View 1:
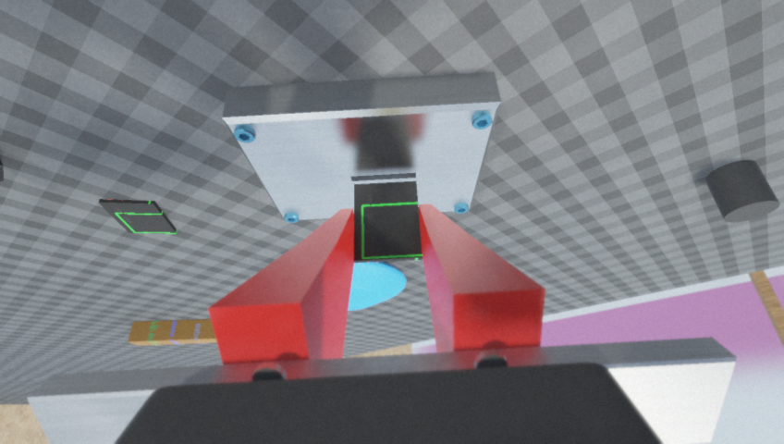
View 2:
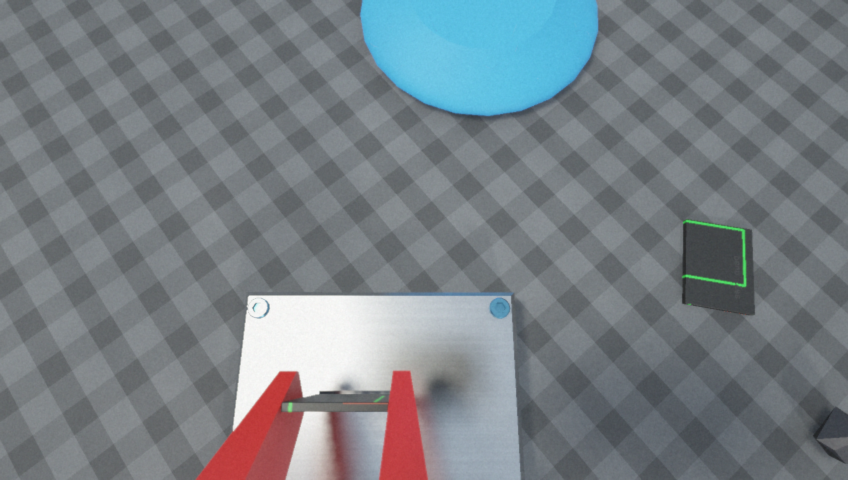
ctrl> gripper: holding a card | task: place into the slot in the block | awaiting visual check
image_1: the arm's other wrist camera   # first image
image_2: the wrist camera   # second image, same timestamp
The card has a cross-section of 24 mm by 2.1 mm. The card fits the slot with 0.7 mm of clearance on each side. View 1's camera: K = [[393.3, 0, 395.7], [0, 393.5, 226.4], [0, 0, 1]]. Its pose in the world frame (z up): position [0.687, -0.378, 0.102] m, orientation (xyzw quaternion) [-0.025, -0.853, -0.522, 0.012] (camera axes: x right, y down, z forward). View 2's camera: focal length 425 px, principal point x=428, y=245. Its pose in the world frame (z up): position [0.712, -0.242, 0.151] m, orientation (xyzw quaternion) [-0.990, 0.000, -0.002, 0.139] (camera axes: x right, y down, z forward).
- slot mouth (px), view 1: x=383, y=177
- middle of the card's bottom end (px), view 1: x=385, y=183
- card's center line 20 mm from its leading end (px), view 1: x=387, y=229
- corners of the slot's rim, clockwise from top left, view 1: x=350, y=176, x=416, y=172, x=416, y=177, x=351, y=181
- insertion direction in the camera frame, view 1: [-0.05, -0.89, 0.46]
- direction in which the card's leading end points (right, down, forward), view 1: [-0.04, -0.89, 0.45]
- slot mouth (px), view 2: x=360, y=396
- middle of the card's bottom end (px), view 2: x=356, y=397
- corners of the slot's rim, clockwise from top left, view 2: x=319, y=390, x=402, y=390, x=402, y=403, x=318, y=403
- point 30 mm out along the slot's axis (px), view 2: x=341, y=405
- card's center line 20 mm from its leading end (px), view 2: x=344, y=402
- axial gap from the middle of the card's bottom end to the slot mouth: 3.1 mm
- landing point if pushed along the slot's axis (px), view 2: x=358, y=396
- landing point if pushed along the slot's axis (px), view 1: x=385, y=176
